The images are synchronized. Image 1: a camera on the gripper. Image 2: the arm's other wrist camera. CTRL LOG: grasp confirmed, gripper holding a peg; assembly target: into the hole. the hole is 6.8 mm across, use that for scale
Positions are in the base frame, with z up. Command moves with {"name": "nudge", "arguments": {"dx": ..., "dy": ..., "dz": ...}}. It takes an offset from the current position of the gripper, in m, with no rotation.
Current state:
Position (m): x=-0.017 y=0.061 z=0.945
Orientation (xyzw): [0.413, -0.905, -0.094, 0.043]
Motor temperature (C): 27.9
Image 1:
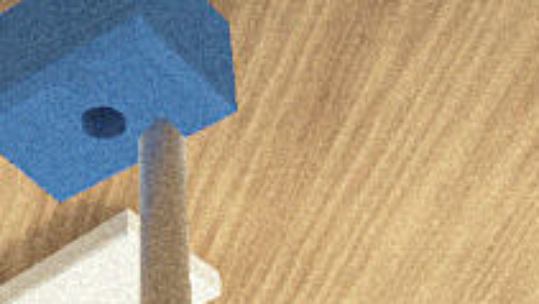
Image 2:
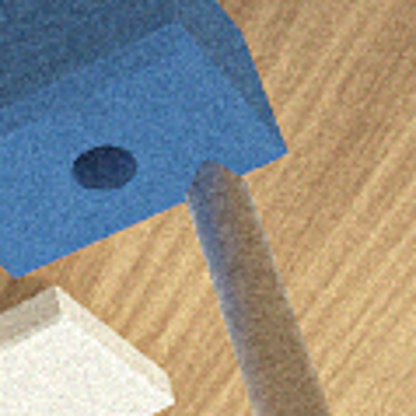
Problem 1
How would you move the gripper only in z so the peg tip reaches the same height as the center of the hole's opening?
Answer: {"name": "nudge", "arguments": {"dx": 0.000, "dy": 0.000, "dz": -0.006}}
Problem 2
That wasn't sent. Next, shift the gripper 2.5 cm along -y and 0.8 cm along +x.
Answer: {"name": "nudge", "arguments": {"dx": 0.008, "dy": -0.025, "dz": 0.000}}
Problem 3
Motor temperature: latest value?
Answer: 27.9 C
